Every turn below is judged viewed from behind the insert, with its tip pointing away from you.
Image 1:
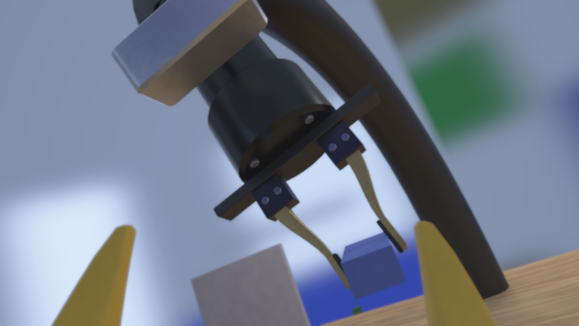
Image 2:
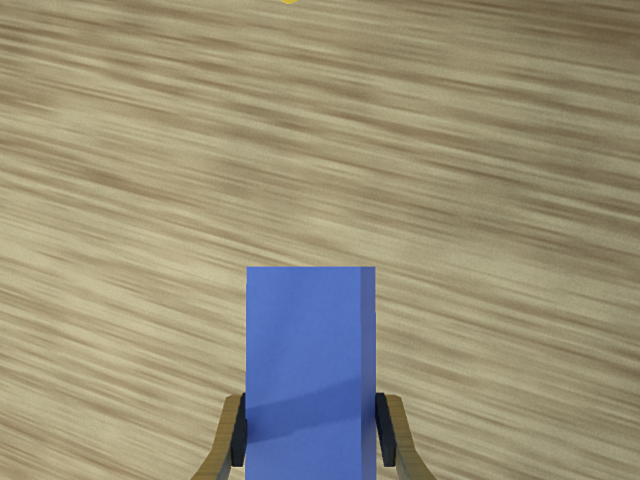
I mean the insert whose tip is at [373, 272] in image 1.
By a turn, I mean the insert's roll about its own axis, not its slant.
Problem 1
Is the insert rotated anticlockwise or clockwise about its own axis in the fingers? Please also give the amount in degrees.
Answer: anticlockwise, 16 degrees
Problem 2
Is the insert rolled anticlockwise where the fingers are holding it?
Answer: yes
